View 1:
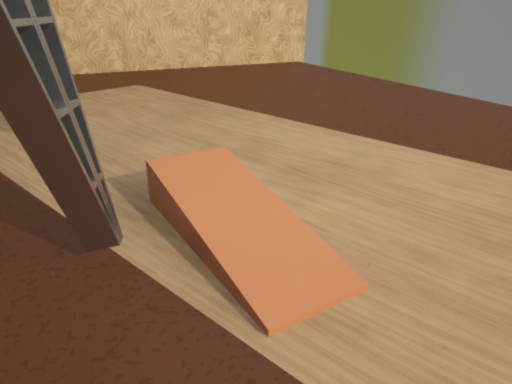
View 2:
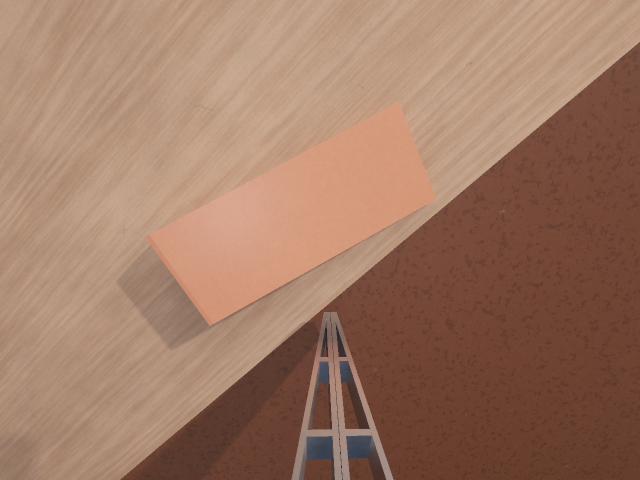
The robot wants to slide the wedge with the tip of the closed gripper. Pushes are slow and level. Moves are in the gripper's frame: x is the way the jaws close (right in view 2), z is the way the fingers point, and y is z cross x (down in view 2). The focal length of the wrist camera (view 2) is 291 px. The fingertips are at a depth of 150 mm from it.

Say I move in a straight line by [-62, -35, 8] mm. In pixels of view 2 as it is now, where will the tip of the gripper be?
[199, 257]

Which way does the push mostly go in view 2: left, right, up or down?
left

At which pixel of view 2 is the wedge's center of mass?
[272, 228]

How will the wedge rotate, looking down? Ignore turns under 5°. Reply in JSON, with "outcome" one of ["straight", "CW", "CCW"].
{"outcome": "CW"}

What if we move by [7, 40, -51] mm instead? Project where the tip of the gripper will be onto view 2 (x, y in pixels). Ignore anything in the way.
[349, 477]
